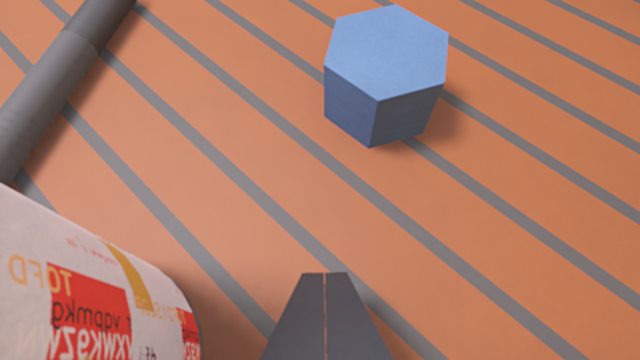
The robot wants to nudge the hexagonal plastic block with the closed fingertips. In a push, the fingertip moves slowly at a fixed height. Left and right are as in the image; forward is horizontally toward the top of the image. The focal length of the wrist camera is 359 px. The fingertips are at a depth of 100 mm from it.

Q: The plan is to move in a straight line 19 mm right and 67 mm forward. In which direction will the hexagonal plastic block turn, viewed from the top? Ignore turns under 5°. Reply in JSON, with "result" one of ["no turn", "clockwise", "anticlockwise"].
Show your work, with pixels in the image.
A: The push goes from [324, 279] to [377, 89].
In the image, it goes mostly up.
The center of mass is at [381, 78]. Projected to the push's height, it's at [384, 66].
The push's line passes through the center of mass.
Pushing up, through the center of mass, slides it with almost no turn.
Answer: {"result": "no turn"}
